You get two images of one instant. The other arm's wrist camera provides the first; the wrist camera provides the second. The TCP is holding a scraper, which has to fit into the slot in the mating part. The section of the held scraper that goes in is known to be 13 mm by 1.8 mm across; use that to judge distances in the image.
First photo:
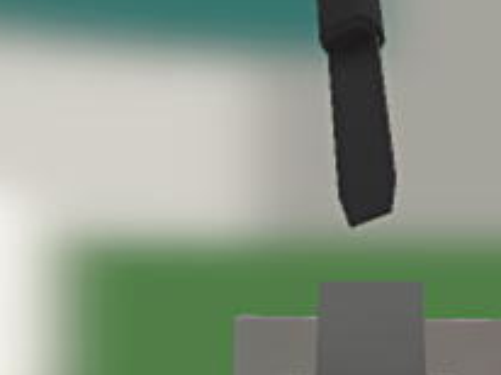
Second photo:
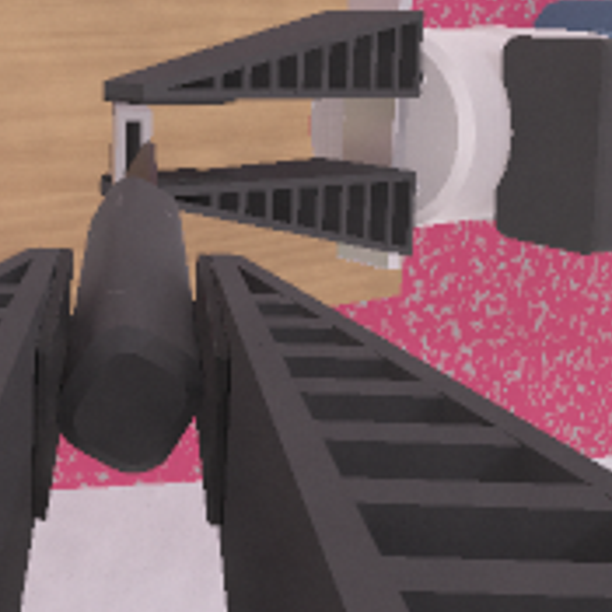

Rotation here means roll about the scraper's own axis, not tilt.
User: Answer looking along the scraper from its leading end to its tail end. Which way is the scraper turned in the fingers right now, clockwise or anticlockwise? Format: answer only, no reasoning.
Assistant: anticlockwise
